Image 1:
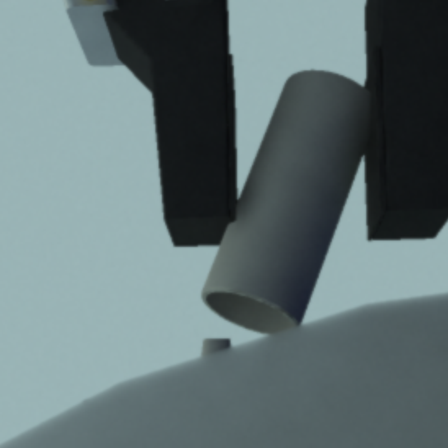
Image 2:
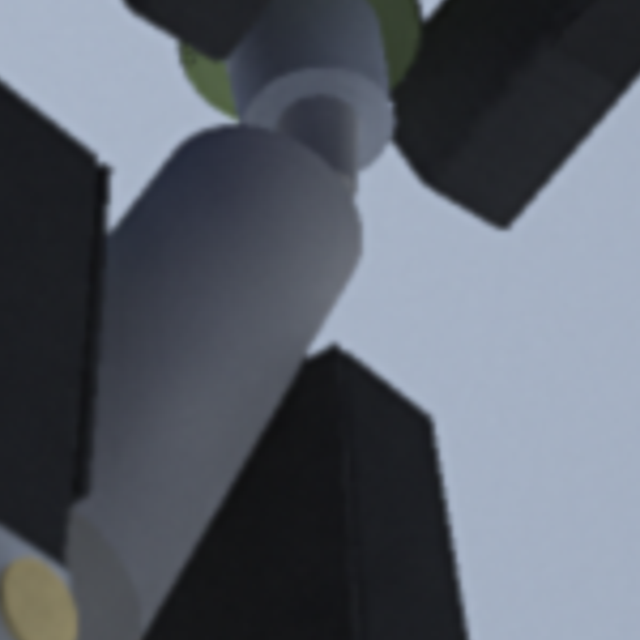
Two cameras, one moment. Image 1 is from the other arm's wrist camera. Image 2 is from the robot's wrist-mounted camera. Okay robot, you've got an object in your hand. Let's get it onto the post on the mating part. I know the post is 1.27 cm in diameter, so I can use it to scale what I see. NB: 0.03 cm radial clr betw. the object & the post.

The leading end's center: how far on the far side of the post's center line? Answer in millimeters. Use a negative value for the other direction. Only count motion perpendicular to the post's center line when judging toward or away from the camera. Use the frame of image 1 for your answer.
3

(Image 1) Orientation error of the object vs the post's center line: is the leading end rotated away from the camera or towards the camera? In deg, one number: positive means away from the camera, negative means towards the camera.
-17

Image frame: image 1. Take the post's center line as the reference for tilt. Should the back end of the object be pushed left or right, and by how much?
Left, 21°

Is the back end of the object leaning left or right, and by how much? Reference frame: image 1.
Right, 21°

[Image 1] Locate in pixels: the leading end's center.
(248, 313)

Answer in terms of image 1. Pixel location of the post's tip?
(216, 338)

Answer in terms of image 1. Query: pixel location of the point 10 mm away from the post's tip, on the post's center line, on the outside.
(215, 269)

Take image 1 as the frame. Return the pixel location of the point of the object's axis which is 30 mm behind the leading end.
(314, 141)

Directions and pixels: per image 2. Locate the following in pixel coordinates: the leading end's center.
(260, 213)

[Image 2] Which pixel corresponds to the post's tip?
(330, 193)

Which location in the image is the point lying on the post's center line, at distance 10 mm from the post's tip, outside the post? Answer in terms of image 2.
(349, 286)

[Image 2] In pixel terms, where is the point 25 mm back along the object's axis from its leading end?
(112, 432)

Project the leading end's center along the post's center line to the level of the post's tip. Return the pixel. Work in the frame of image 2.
(255, 181)

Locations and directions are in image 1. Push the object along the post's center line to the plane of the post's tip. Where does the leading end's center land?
(249, 338)

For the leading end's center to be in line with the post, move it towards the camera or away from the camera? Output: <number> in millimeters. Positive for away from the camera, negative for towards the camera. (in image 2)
2

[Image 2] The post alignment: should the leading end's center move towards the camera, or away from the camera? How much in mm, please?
away, 2 mm
